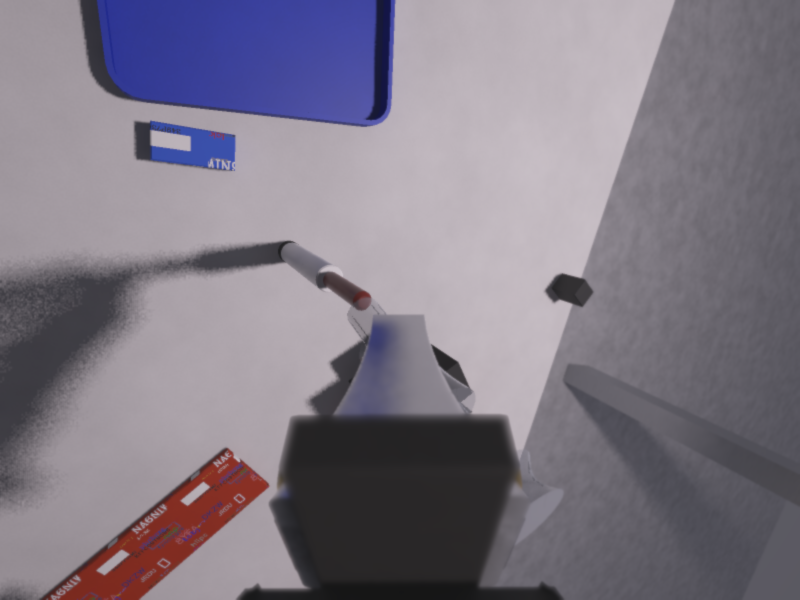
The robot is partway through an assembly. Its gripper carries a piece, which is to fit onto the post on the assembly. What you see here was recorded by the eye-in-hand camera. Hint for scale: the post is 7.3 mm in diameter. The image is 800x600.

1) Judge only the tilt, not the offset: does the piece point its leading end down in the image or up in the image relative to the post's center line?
Up
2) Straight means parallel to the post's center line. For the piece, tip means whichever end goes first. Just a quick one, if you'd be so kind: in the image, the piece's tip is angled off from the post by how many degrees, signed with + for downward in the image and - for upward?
-18.8°
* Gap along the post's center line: 7 mm
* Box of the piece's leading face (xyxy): [346, 297, 377, 325]
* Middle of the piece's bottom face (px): (362, 311)
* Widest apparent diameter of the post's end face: 12 px
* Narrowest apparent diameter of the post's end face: 11 px
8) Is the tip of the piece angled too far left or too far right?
Too far left
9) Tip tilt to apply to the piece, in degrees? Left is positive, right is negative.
-3.7°
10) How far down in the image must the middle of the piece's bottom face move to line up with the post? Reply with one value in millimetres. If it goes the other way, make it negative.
-1
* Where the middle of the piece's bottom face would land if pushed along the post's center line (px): (354, 305)
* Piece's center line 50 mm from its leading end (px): (447, 421)
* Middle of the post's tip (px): (363, 302)
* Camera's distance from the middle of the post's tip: 14.8 cm
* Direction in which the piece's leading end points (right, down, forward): [-0.50, -0.54, 0.68]
